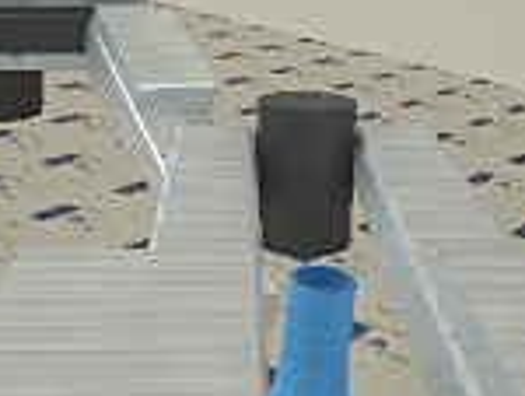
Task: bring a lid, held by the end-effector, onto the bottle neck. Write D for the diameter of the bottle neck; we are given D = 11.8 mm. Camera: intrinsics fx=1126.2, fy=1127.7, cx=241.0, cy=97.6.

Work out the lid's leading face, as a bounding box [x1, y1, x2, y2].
[253, 227, 350, 258]

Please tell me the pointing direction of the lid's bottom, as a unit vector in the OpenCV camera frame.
[-0.02, 0.98, 0.19]

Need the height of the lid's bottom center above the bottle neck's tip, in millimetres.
7.6

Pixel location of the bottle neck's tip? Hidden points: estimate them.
[323, 277]

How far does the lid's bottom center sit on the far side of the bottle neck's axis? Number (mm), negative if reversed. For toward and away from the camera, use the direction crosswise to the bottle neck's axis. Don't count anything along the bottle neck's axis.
-3.9

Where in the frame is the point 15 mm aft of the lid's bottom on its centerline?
[305, 155]

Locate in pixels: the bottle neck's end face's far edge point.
[324, 264]

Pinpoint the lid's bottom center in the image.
[302, 242]

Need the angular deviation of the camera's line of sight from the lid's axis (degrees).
72

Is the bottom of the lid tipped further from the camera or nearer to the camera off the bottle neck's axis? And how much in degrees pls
4° nearer

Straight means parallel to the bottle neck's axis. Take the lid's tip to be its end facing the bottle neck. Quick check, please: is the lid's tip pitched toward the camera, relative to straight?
Yes

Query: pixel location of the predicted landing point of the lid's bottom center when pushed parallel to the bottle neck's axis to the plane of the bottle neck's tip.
[297, 284]

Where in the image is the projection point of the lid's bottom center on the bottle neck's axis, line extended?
[327, 236]
